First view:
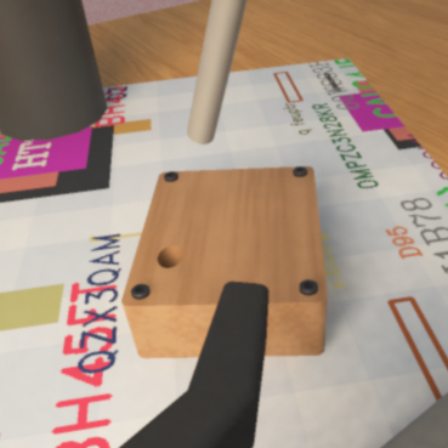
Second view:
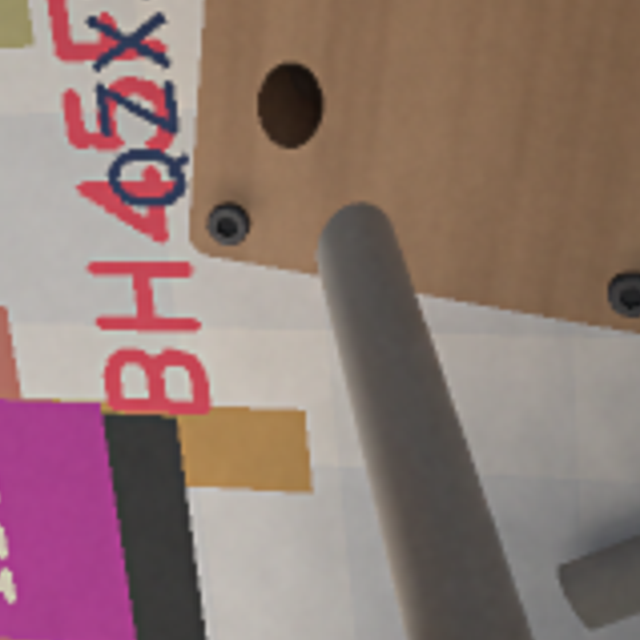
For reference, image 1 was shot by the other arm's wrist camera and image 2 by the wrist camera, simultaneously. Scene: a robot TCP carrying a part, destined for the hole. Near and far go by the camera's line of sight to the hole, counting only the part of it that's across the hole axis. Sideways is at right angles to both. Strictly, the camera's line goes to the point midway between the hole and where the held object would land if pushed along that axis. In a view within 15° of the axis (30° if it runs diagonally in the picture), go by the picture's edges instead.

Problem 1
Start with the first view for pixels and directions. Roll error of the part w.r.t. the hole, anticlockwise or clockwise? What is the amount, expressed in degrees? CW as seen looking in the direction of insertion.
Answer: 0°

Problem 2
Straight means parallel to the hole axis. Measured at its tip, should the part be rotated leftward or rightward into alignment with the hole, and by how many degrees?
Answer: Rightward, 17°

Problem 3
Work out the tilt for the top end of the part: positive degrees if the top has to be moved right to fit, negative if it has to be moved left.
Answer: -17°

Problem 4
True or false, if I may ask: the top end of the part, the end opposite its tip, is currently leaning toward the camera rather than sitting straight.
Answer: True

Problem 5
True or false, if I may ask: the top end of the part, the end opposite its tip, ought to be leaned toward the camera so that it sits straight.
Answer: False

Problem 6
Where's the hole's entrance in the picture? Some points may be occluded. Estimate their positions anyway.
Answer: (170, 256)

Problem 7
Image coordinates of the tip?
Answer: (200, 132)

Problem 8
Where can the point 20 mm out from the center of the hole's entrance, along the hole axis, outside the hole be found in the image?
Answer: (159, 205)

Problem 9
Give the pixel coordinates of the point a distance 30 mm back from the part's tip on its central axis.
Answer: (224, 21)

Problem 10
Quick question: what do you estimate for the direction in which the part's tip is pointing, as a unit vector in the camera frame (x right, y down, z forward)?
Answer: [-0.26, 0.64, 0.73]

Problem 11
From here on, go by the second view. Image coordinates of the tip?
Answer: (356, 250)

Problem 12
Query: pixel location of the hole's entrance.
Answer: (290, 105)

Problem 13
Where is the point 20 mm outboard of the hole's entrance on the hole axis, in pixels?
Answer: (254, 161)

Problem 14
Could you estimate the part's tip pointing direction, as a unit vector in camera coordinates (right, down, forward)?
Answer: [-0.01, -0.44, 0.90]

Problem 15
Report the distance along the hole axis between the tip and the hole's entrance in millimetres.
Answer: 41.7 mm

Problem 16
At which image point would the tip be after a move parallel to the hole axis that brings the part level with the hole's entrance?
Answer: (412, 112)

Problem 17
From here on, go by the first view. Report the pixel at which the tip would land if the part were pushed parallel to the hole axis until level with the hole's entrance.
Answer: (216, 252)

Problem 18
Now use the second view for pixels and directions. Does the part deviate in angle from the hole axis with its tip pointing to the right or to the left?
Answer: Left

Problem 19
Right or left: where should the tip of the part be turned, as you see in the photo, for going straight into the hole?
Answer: right
